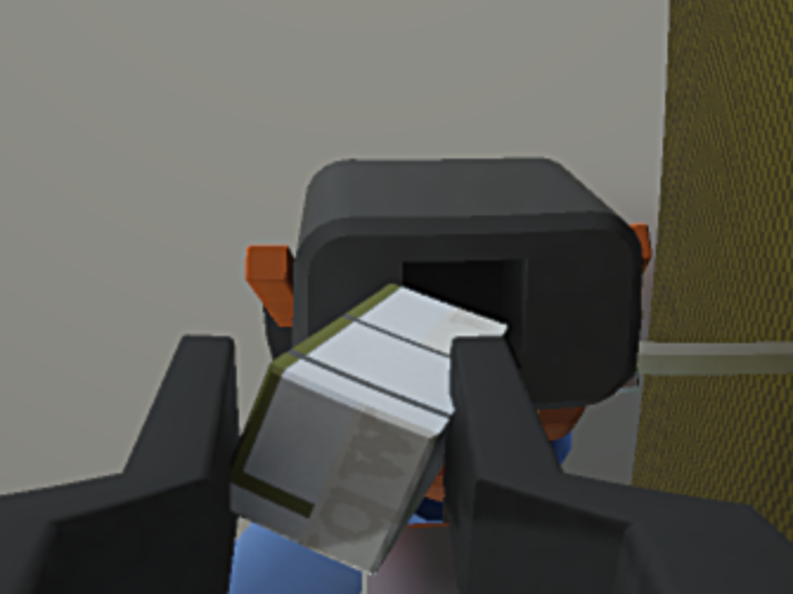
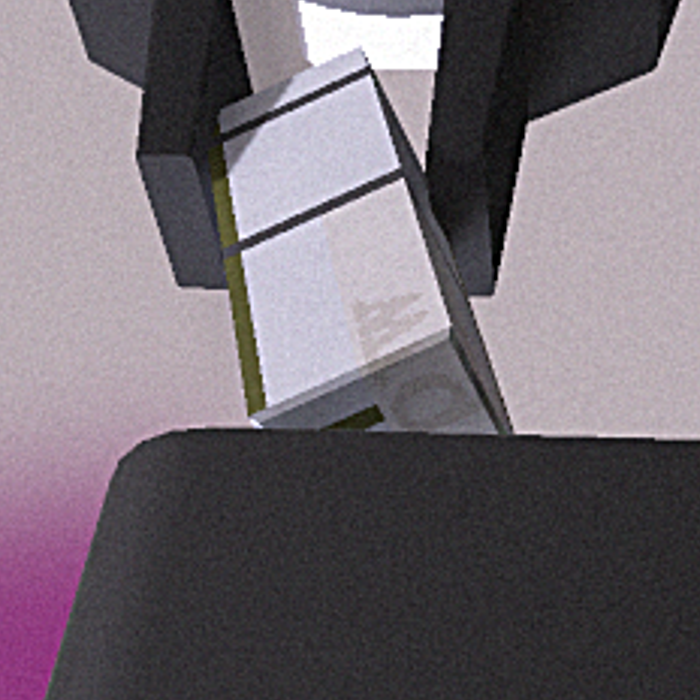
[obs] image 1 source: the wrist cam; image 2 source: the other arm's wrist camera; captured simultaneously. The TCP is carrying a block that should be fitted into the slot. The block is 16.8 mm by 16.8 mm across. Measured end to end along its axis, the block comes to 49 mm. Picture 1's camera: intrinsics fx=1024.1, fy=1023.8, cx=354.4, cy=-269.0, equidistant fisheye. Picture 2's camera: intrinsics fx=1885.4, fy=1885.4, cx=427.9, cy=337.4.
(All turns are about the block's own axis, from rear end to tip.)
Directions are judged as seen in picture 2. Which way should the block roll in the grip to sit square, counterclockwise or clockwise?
clockwise

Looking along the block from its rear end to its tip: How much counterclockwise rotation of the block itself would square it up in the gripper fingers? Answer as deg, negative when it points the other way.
+20

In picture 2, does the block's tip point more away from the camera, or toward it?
toward
